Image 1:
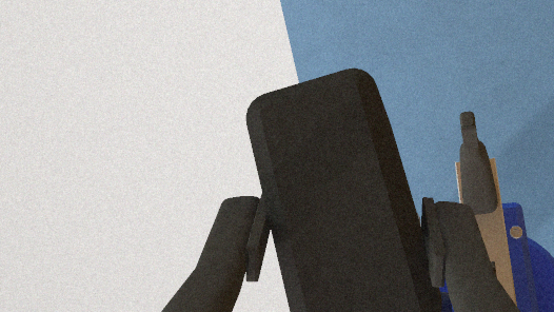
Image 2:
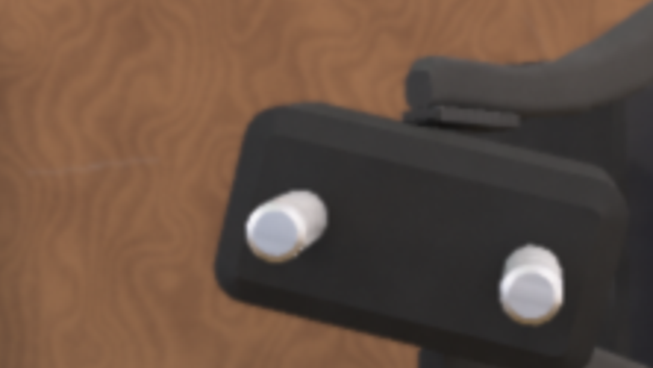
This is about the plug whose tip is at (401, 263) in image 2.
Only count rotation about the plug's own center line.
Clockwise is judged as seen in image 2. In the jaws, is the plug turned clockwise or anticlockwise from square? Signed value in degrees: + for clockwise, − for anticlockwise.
17
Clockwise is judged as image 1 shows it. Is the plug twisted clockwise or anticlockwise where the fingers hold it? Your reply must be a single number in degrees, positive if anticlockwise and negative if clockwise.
17
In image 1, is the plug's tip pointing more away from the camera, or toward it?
away
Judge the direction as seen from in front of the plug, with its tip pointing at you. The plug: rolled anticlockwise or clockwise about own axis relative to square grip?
clockwise
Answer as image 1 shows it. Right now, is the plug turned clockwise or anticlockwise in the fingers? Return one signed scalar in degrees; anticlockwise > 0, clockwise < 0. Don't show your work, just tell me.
17
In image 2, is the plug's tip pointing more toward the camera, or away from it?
toward
